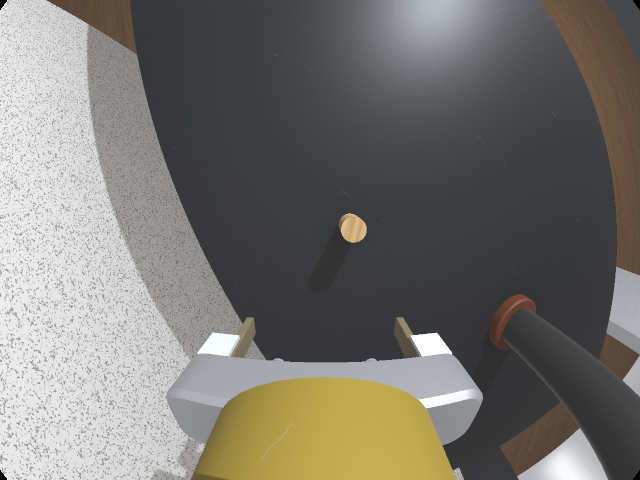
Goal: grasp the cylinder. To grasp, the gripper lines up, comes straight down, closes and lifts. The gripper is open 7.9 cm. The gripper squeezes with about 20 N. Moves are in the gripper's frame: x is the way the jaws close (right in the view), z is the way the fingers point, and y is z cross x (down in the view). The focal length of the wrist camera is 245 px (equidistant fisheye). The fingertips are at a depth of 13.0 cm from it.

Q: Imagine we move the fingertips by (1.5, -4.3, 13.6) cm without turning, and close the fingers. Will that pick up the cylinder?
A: Yes
